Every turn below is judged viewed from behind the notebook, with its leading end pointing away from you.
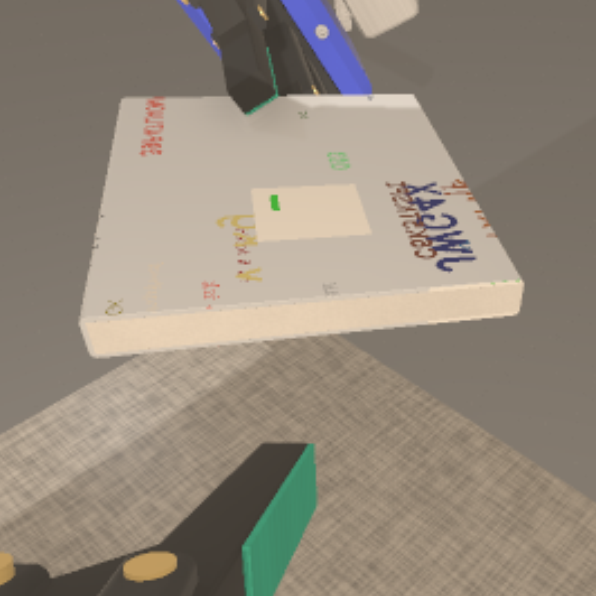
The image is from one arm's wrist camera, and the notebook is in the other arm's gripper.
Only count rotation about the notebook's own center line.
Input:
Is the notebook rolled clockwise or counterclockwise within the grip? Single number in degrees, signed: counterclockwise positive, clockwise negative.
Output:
31.5
